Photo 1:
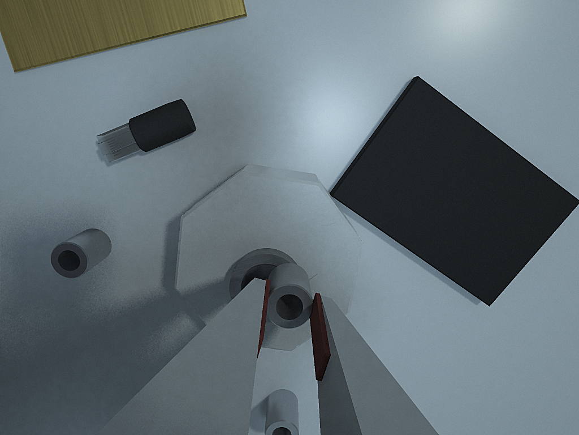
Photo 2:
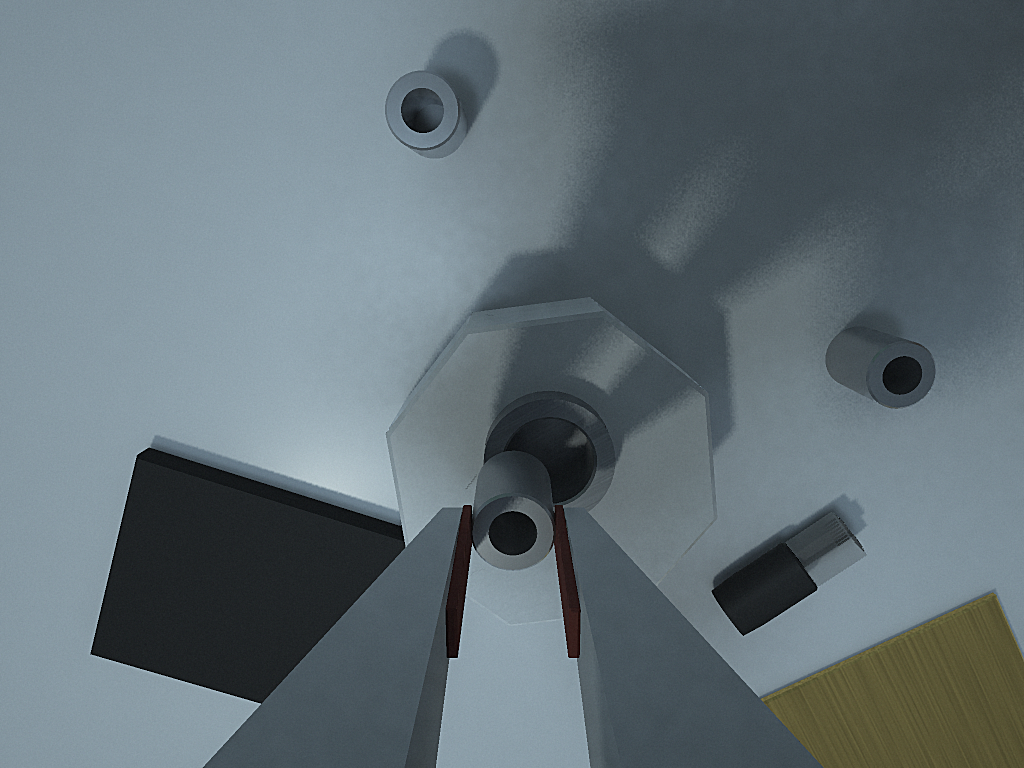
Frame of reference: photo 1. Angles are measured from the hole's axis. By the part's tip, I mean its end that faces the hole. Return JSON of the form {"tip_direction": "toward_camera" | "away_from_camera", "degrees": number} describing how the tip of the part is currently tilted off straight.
{"tip_direction": "away_from_camera", "degrees": 2}
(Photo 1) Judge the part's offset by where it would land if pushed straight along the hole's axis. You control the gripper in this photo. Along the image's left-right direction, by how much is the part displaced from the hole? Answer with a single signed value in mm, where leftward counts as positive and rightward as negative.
-8 mm
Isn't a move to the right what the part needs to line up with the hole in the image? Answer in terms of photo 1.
No
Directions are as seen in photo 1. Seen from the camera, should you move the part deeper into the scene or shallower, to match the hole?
Deeper
